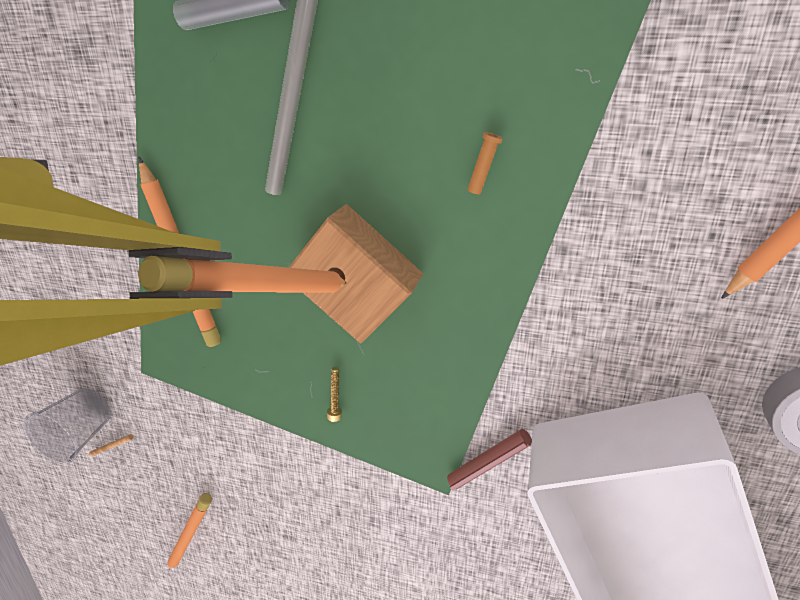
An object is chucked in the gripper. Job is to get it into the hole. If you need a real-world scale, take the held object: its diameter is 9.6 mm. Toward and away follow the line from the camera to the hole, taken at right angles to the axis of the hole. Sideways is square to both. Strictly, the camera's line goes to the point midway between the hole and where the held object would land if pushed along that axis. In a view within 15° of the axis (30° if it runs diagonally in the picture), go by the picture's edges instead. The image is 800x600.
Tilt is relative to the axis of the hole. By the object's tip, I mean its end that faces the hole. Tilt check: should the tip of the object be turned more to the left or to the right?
left
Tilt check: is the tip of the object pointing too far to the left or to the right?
right
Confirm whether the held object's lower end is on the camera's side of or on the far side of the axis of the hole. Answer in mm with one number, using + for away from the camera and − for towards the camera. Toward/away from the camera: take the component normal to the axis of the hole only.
-7.3
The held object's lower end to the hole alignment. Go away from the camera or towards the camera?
away
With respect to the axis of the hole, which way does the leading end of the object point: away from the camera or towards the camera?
away
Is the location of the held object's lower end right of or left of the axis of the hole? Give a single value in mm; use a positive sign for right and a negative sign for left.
+5.5
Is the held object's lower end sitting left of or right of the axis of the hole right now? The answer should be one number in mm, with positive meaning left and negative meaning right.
-5.5
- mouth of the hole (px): (335, 276)
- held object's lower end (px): (345, 282)
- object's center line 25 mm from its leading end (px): (320, 281)
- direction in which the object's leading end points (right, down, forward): [0.34, -0.01, 0.94]
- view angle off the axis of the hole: 33 degrees
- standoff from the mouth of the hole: 9.3 mm
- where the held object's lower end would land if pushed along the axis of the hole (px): (352, 275)
